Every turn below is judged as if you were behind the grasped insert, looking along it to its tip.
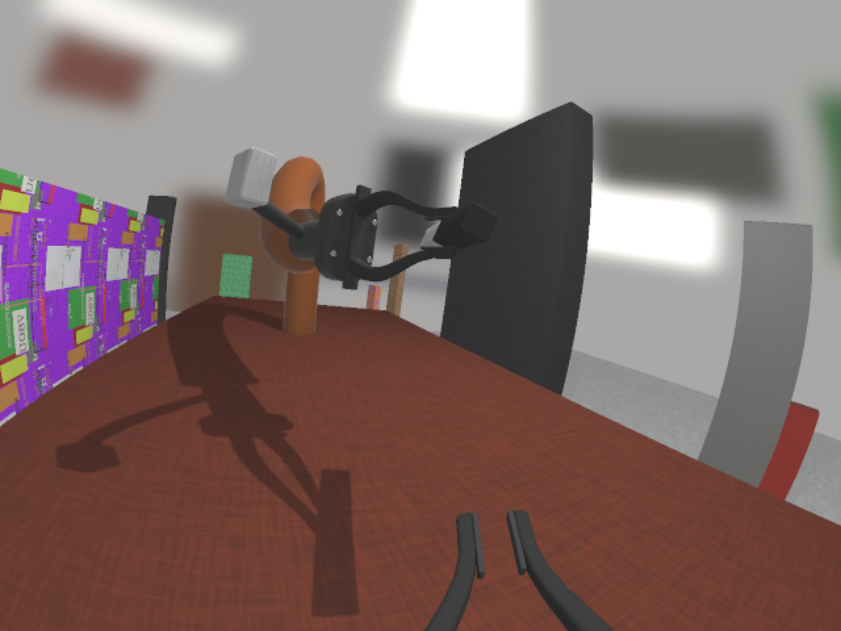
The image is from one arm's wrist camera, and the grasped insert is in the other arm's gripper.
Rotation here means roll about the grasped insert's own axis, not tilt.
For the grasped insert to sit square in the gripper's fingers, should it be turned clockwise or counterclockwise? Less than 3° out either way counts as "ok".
clockwise
